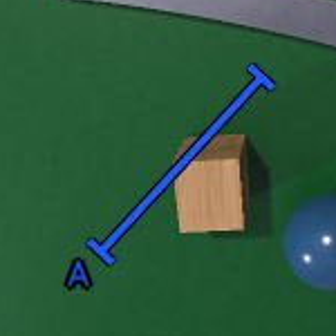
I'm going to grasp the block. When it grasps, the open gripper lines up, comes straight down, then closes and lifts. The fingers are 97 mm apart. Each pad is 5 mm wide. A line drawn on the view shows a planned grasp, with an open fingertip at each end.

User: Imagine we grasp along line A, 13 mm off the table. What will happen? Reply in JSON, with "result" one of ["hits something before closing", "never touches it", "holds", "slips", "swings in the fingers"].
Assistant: {"result": "slips"}
